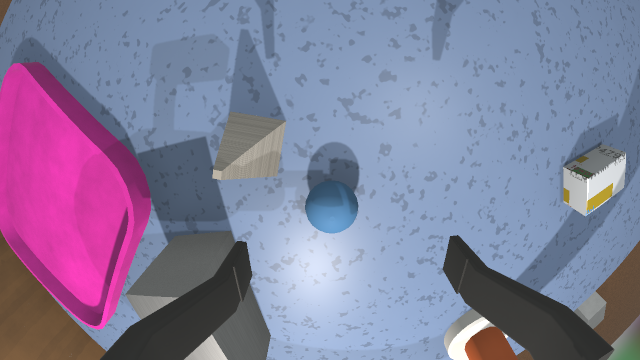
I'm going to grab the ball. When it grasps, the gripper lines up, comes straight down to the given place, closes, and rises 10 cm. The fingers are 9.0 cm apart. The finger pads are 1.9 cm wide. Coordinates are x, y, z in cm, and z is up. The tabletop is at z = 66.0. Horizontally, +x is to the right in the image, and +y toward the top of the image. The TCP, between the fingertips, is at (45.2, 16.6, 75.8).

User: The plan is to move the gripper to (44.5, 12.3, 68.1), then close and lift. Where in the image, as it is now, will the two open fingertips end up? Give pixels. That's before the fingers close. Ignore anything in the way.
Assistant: (271, 247) and (389, 245)

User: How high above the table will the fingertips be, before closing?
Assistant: 2.1 cm

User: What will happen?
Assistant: The fingers miss it, and close on air.

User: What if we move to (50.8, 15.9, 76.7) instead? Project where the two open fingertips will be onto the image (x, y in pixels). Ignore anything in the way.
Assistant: (375, 287) and (537, 264)

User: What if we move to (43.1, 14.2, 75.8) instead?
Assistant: (216, 294) and (395, 296)

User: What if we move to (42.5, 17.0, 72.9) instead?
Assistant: (215, 221) and (380, 220)

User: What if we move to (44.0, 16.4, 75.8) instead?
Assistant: (224, 260) and (421, 258)

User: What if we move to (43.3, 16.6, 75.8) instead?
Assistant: (210, 256) and (407, 255)

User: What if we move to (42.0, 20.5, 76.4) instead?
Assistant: (163, 181) and (391, 177)

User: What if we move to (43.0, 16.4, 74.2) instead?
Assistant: (217, 243) and (393, 242)

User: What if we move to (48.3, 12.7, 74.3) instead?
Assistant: (319, 302) and (467, 290)
